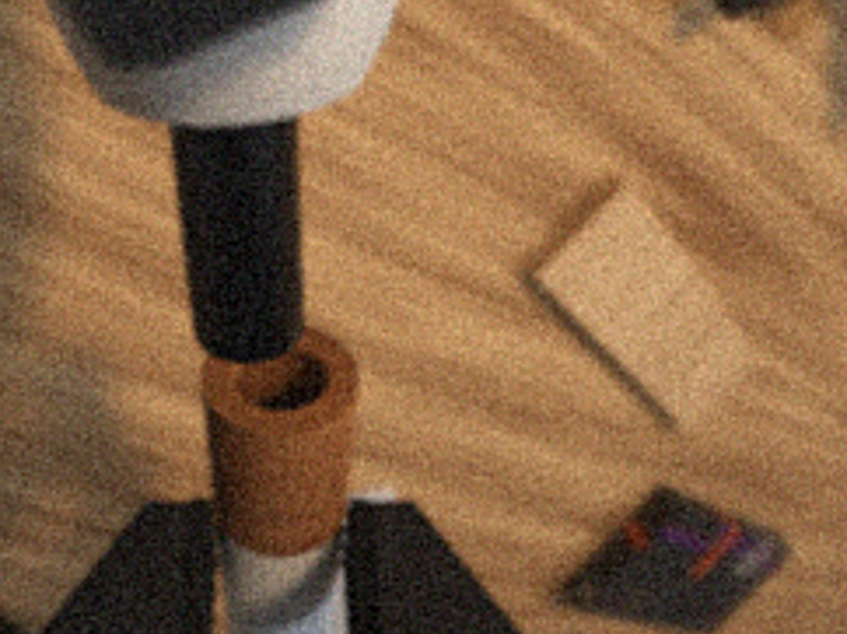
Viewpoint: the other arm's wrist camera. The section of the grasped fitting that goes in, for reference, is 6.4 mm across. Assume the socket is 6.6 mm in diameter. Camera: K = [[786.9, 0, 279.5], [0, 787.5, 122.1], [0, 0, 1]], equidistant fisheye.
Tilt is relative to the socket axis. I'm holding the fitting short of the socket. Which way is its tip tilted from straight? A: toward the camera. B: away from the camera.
A
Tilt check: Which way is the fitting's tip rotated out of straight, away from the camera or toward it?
The tip is rotated 4° toward the camera.
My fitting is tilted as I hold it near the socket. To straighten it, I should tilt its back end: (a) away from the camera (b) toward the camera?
b
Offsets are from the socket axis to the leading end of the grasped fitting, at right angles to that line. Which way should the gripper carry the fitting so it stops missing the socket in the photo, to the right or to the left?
It should carry it to the right.
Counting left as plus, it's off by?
1.9 mm
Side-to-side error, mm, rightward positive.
-1.9 mm
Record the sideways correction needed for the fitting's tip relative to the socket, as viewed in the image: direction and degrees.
Left, 2°
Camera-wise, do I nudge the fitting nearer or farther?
farther
